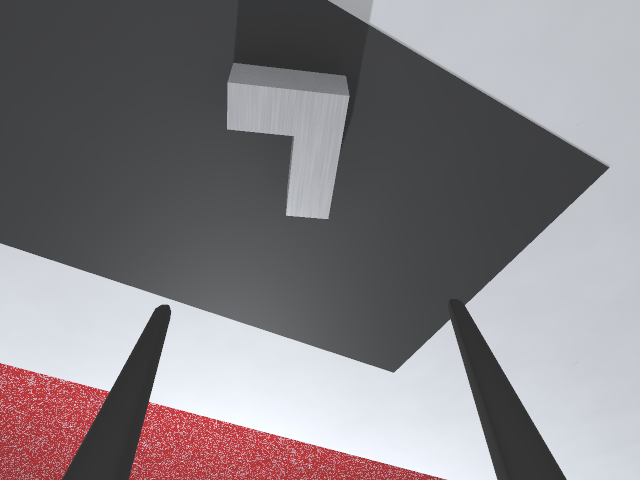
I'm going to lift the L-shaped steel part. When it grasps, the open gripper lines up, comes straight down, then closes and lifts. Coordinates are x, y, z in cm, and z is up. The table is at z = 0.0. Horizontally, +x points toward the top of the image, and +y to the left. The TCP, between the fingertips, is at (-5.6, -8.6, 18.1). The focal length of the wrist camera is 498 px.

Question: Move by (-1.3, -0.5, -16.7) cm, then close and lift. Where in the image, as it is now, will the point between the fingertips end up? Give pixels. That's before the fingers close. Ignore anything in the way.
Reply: (316, 99)

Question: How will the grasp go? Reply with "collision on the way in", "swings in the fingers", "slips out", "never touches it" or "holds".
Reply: collision on the way in

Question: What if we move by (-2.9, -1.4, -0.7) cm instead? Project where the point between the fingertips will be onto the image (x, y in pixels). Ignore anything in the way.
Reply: (355, 351)

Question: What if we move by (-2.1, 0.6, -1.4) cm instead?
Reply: (293, 318)

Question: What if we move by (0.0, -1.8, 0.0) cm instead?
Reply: (374, 305)

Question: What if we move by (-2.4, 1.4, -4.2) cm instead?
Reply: (273, 268)
